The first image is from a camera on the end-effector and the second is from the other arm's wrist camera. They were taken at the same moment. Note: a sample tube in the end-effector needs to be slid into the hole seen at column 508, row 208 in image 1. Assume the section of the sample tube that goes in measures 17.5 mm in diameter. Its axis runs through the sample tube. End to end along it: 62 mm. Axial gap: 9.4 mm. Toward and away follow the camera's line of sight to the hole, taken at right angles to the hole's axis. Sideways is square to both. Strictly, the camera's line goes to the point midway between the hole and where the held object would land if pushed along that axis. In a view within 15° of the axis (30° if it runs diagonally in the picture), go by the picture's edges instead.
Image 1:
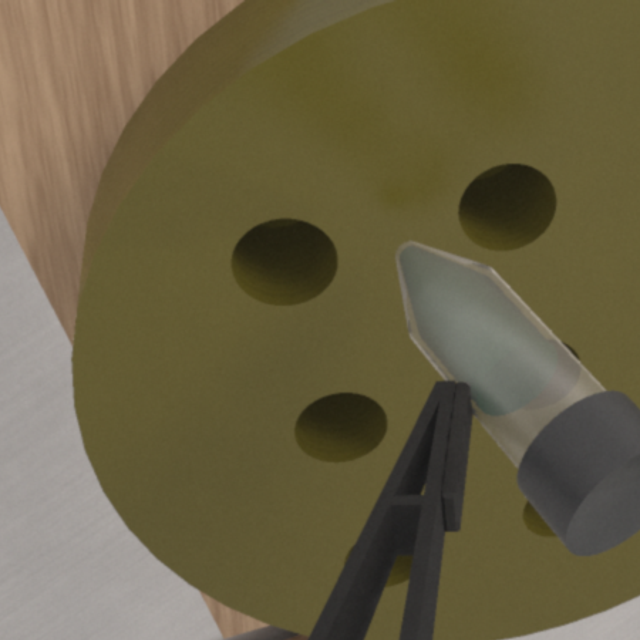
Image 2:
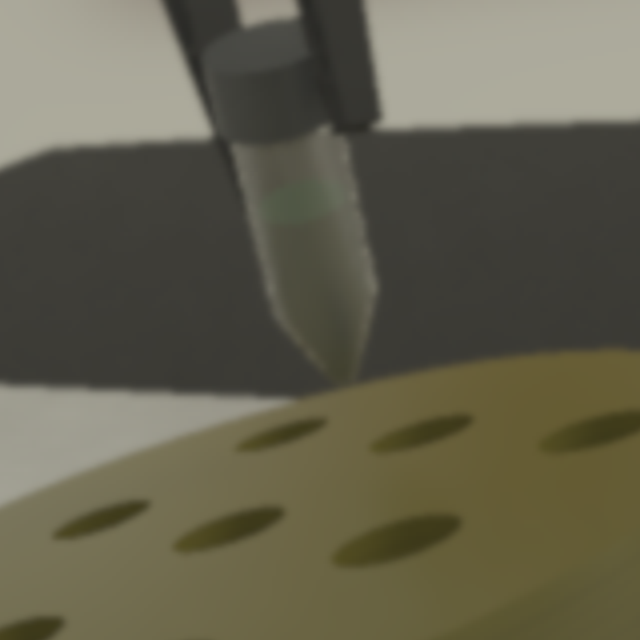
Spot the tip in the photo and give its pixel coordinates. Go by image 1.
(406, 251)

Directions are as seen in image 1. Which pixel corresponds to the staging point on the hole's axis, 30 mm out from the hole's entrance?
(549, 302)

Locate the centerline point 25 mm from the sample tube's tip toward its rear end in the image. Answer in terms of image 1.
(485, 342)

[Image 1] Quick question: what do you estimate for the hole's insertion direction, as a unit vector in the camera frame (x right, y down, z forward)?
[-0.28, -0.59, 0.76]

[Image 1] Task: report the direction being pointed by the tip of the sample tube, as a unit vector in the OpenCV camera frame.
[-0.59, -0.61, 0.53]

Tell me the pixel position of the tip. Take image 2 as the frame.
(344, 377)

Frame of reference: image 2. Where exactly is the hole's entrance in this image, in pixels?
(421, 433)

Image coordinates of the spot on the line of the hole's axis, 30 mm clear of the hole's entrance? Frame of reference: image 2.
(371, 256)

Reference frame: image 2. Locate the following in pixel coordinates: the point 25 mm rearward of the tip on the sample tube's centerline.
(313, 251)

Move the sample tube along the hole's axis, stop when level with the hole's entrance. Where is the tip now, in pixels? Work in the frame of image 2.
(359, 429)

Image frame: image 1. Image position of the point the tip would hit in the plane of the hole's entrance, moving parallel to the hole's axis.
(398, 223)

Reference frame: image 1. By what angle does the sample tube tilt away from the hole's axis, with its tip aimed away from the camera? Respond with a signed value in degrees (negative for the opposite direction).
-14.1

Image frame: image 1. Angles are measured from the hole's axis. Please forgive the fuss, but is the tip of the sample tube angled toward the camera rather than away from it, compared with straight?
Yes

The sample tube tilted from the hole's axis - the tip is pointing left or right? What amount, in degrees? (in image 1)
17.4° left

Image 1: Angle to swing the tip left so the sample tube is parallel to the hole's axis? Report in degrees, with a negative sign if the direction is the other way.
-17.4

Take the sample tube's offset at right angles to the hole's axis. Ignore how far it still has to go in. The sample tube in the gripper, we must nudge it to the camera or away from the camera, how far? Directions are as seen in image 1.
Away from the camera, 4.7 mm.

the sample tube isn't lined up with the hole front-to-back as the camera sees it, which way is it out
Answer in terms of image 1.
forward, toward the camera

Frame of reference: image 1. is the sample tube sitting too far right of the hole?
no

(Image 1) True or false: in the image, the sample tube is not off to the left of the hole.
False
